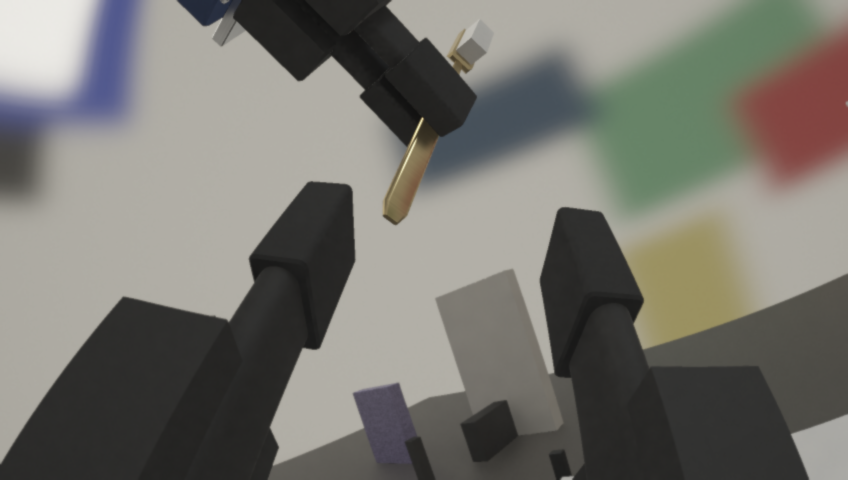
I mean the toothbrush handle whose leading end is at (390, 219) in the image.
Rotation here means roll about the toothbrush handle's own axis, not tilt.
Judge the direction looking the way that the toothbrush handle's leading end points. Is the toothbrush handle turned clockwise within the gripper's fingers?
Yes
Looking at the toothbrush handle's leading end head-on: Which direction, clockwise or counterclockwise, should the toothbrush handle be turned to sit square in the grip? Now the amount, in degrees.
5° clockwise
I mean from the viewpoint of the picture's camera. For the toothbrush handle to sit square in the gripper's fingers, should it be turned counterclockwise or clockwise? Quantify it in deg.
5° clockwise
